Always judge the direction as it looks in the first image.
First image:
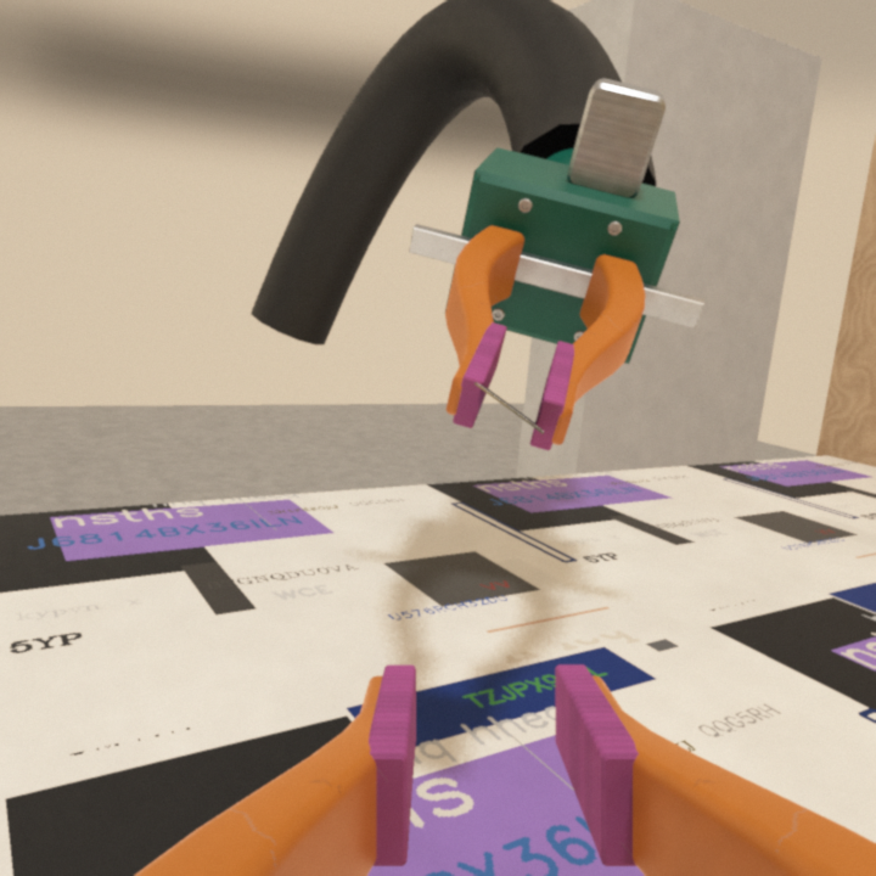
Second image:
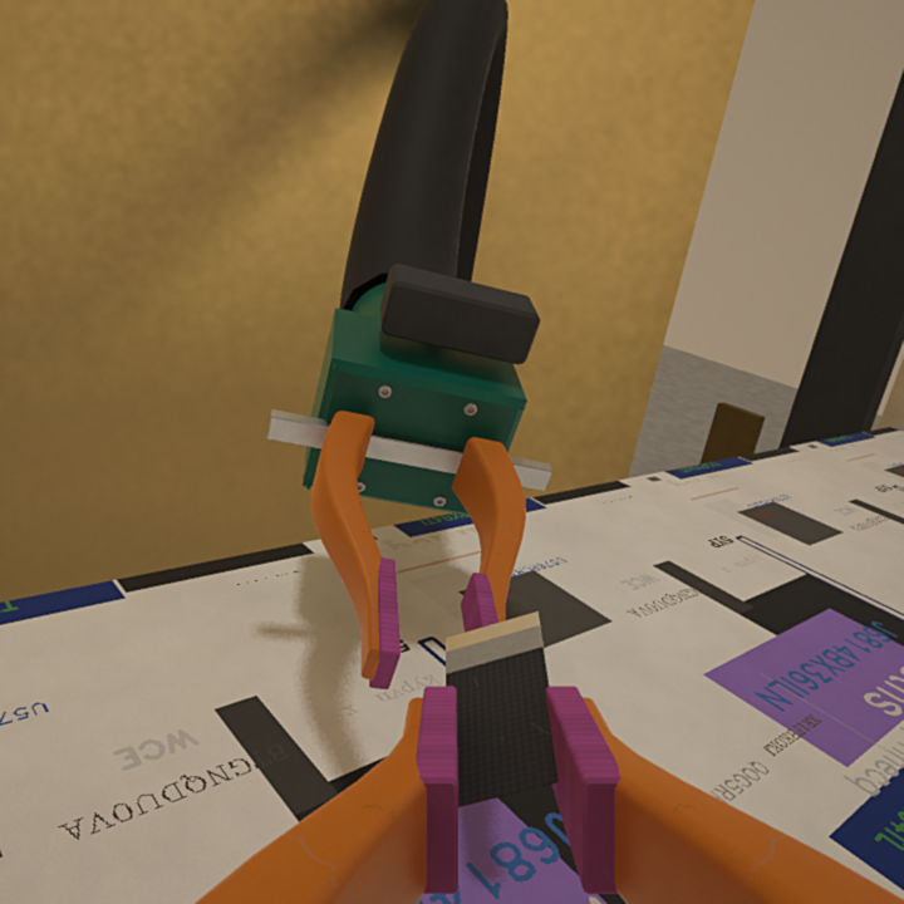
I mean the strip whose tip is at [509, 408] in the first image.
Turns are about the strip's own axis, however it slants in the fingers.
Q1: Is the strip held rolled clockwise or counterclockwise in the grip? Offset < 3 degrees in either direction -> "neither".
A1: Clockwise

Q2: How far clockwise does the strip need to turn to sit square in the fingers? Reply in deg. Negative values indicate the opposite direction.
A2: -20.3
